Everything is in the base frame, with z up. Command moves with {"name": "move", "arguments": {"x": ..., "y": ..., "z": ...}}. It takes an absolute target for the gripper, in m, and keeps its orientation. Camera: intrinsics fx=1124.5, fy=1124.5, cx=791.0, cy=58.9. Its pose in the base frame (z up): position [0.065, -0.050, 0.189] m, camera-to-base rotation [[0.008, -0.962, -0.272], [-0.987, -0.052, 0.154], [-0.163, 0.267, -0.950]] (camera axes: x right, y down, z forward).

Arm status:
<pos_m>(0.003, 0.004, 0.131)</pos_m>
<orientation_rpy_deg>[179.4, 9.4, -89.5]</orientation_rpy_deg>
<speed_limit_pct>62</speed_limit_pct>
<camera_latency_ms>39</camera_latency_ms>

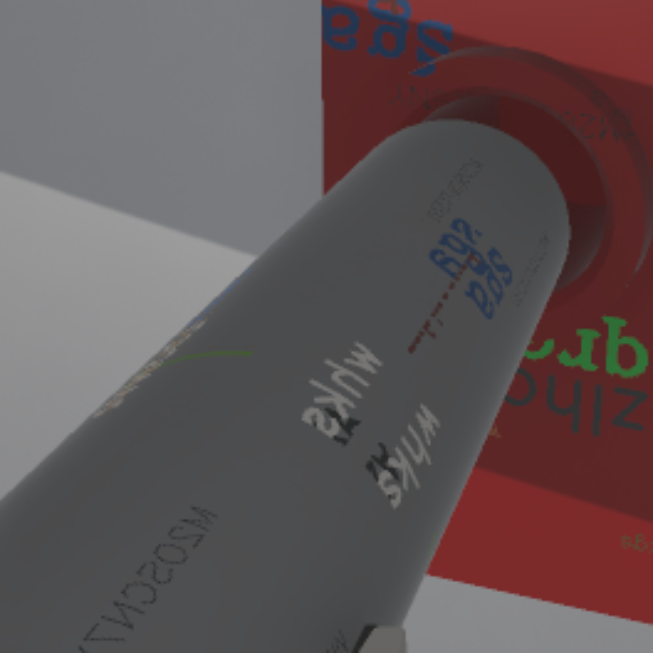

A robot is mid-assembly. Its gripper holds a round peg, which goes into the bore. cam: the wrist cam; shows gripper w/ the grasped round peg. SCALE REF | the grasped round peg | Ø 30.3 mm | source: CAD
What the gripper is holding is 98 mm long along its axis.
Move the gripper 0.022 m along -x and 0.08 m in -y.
{"name": "move", "arguments": {"x": -0.019, "y": -0.076, "z": 0.131}}

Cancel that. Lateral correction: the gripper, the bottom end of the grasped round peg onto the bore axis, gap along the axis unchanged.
{"name": "move", "arguments": {"x": 0.002, "y": 0.003, "z": 0.131}}

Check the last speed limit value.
62%
